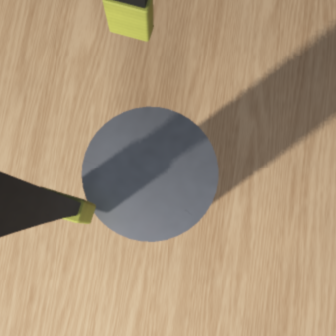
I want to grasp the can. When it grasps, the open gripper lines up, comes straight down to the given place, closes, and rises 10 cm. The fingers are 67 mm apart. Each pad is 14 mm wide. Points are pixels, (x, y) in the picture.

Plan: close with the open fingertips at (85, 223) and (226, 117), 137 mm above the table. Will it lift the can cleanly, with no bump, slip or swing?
No.
